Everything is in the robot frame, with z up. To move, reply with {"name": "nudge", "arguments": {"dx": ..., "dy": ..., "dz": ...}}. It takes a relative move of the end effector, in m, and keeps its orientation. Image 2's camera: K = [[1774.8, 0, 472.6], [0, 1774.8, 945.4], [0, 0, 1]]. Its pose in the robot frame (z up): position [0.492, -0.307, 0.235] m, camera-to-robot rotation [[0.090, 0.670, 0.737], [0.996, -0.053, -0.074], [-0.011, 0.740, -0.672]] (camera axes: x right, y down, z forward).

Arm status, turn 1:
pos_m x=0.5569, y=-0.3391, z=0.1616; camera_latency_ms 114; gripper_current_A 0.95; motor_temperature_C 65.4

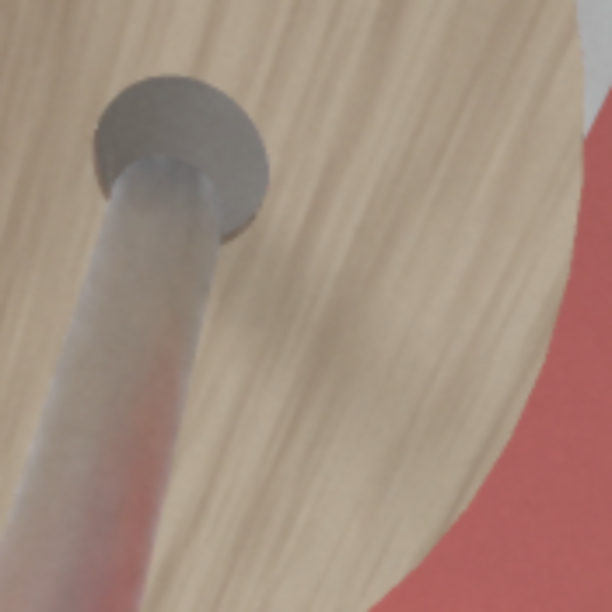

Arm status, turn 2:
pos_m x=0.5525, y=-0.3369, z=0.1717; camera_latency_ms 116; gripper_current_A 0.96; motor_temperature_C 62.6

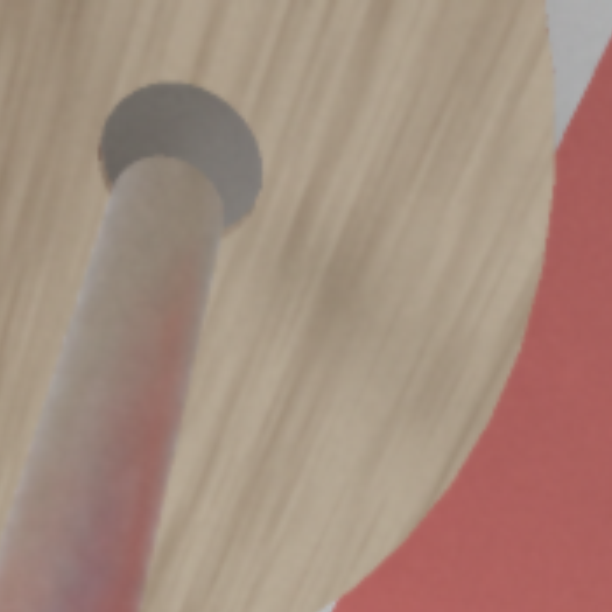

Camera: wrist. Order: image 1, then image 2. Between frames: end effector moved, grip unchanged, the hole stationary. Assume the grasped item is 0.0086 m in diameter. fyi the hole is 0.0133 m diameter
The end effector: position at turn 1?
x=0.5569, y=-0.3391, z=0.1616

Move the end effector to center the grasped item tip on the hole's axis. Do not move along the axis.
{"name": "nudge", "arguments": {"dx": 0.0015, "dy": -0.0007, "dz": 0.0000}}
